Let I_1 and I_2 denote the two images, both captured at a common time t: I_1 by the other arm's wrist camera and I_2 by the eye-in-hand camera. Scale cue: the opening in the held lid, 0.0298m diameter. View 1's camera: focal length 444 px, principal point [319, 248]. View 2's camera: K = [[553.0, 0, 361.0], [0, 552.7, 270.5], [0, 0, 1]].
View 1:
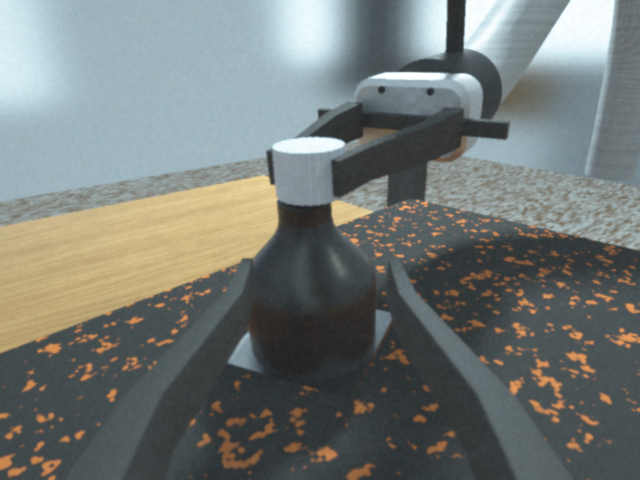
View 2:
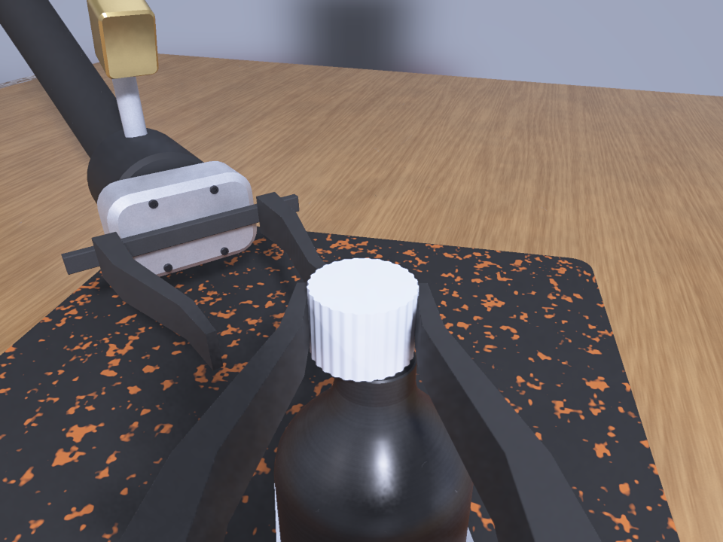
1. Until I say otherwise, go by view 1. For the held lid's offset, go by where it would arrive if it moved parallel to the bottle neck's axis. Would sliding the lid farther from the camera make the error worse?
No

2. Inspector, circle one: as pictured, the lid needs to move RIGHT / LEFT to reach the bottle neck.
Left

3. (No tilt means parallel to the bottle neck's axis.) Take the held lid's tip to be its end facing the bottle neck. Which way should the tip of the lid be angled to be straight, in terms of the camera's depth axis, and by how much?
Away from the camera, 2°

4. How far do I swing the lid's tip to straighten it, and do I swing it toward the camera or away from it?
2°, away from the camera

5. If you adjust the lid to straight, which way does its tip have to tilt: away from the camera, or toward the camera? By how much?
Away from the camera, 2 degrees
